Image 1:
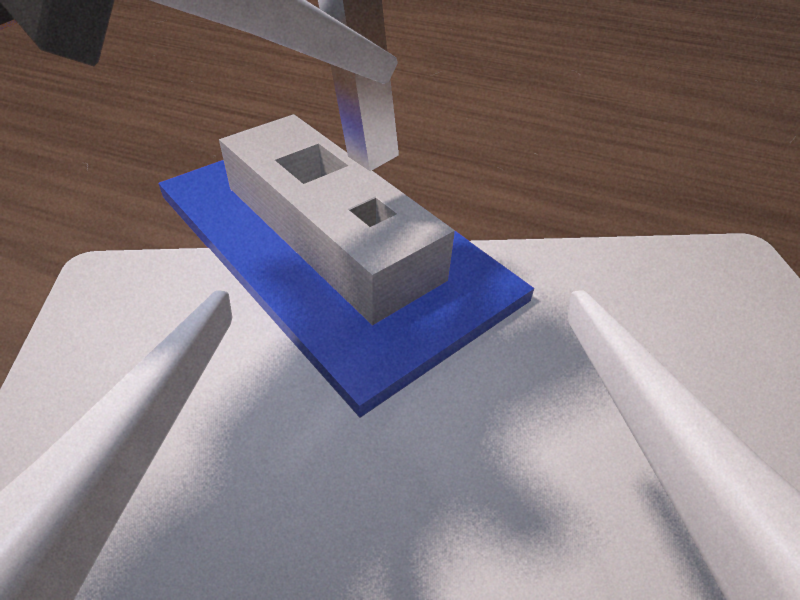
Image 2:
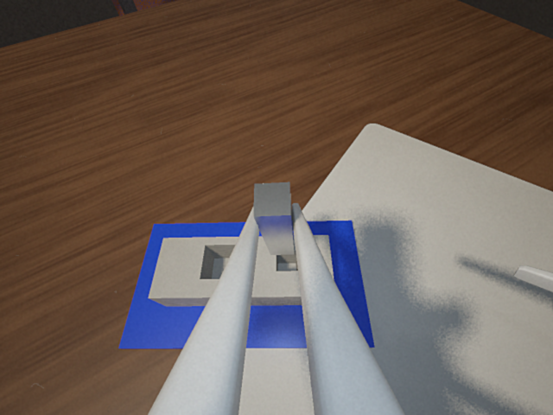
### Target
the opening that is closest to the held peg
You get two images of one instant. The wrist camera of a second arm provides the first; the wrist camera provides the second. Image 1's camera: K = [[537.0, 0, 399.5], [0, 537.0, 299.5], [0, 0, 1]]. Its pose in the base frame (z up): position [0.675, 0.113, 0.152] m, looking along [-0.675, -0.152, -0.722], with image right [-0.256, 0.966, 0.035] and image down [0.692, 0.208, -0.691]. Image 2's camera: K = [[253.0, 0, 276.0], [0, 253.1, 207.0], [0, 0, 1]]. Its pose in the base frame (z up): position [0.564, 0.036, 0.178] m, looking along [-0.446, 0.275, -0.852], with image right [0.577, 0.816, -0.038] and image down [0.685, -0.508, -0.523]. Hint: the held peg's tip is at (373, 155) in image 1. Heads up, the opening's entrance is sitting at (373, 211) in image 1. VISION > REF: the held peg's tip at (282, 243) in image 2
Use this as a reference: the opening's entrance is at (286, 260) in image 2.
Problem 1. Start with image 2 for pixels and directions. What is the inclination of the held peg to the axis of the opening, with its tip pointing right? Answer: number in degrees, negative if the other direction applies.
+2.8

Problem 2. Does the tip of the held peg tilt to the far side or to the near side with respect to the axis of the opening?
Far side

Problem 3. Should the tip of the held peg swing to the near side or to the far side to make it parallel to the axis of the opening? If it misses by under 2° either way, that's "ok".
Near side

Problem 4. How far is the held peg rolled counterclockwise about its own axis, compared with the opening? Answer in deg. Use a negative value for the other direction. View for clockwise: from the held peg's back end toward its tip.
0.0

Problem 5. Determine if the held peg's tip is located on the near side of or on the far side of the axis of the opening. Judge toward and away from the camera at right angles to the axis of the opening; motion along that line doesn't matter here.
Far side

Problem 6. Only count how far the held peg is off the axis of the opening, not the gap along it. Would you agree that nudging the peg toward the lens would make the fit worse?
No

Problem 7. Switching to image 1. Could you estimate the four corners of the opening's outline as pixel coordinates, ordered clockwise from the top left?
(348, 209), (375, 196), (397, 213), (370, 226)

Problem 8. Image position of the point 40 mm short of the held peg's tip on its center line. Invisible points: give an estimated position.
(355, 35)

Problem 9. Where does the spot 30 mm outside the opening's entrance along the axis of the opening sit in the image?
(373, 136)

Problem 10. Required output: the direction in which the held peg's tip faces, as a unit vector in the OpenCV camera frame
[0.09, 0.66, 0.75]

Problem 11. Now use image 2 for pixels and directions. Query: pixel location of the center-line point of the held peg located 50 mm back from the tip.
(272, 203)

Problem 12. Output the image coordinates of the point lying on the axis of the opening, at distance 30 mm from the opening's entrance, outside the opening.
(286, 239)

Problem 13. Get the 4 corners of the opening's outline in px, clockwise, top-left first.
(276, 250), (297, 250), (298, 270), (276, 270)

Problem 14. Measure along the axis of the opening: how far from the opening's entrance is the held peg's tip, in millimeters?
21 mm

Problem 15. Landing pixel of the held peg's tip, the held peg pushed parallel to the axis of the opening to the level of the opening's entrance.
(282, 257)

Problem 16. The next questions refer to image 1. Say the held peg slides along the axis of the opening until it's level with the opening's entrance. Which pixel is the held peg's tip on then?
(373, 206)
